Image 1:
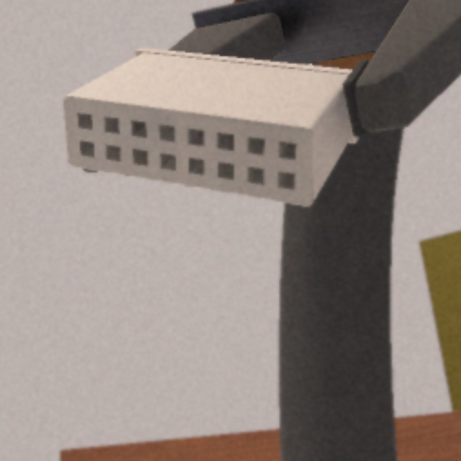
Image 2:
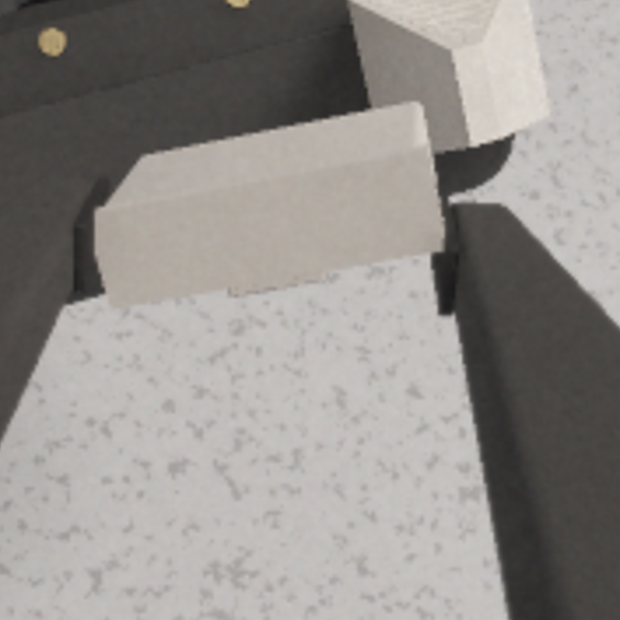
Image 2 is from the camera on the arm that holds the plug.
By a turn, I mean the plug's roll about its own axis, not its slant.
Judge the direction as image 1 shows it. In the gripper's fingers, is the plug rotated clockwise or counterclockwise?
Clockwise
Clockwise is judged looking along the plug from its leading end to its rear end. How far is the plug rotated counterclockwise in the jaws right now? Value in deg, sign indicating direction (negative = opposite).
-16
